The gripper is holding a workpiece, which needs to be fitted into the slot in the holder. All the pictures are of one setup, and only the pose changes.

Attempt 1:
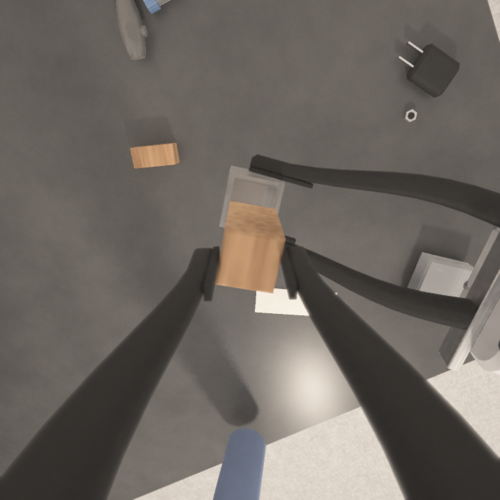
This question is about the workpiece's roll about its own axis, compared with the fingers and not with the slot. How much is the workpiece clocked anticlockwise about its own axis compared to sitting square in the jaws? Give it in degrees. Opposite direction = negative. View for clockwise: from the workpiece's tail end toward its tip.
-12

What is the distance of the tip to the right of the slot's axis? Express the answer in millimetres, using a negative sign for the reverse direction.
-1.3
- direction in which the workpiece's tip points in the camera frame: [-0.02, -0.35, 0.94]

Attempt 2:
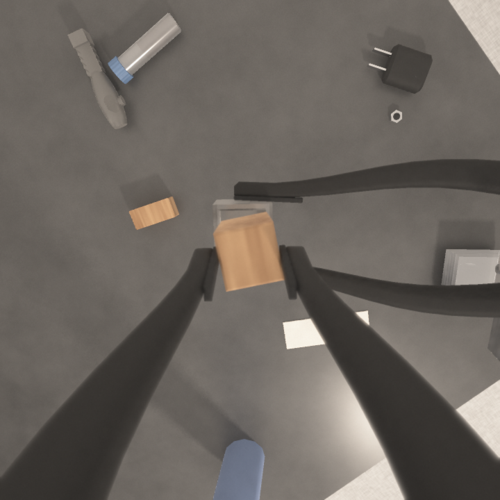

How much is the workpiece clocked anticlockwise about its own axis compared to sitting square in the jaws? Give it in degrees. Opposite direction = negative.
10

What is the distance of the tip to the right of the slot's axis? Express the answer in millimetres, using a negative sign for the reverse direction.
2.2
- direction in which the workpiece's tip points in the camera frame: [-0.02, -0.19, 0.98]

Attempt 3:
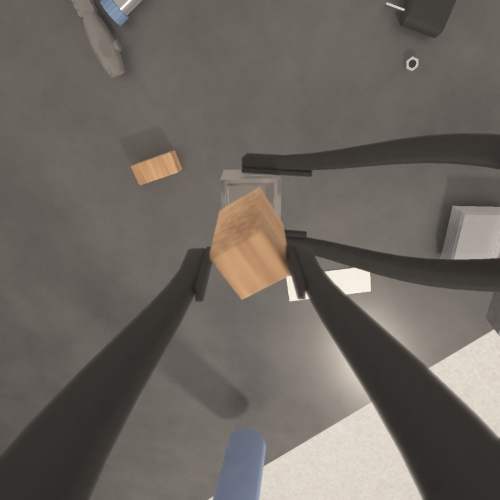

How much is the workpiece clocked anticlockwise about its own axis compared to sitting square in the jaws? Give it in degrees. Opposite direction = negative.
31

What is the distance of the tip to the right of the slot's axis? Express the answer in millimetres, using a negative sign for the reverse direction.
0.1
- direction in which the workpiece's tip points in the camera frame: [0.00, -0.48, 0.88]

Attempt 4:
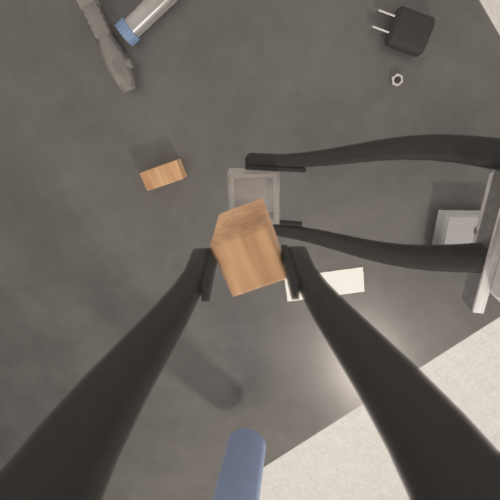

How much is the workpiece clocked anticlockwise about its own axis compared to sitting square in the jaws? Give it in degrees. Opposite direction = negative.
19

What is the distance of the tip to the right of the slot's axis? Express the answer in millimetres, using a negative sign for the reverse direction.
-2.7
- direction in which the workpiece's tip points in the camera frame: [-0.02, -0.35, 0.94]

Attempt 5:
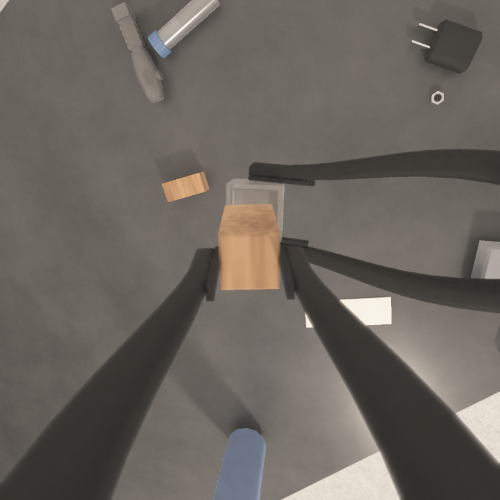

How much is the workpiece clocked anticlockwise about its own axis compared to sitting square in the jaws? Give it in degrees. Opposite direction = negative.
0

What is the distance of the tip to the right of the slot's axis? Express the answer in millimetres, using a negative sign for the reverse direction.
-0.1
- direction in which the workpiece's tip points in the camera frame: [-0.02, -0.35, 0.94]

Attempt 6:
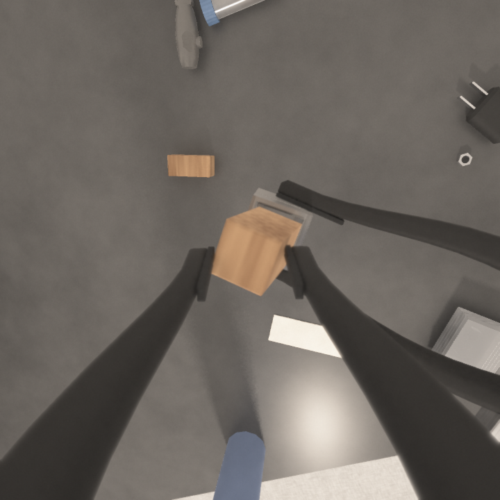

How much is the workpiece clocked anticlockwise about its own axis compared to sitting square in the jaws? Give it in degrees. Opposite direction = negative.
-21

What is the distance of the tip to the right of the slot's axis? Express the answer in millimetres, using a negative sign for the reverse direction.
0.4
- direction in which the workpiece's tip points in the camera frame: [0.28, -0.21, 0.94]

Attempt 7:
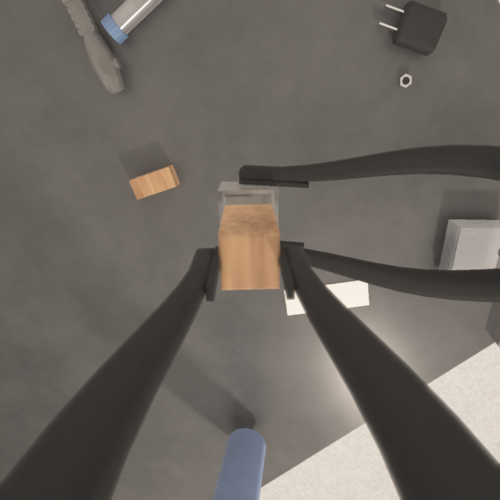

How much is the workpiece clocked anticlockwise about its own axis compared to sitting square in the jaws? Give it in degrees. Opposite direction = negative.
0

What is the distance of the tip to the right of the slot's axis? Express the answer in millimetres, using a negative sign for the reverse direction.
0.0
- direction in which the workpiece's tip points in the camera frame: [-0.02, -0.35, 0.94]

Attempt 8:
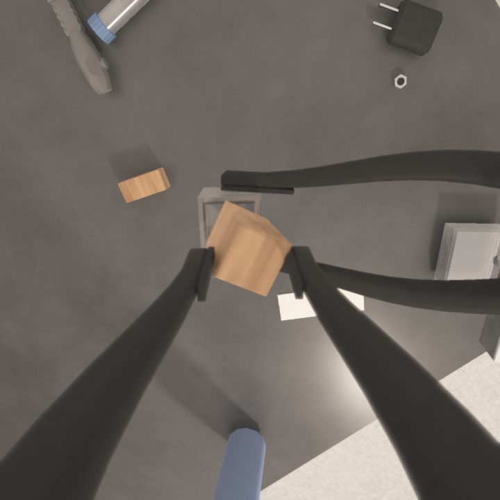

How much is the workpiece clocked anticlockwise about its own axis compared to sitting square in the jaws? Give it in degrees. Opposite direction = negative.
-27

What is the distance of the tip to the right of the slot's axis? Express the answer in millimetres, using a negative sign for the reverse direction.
2.5
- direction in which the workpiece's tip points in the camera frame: [-0.17, -0.30, 0.94]
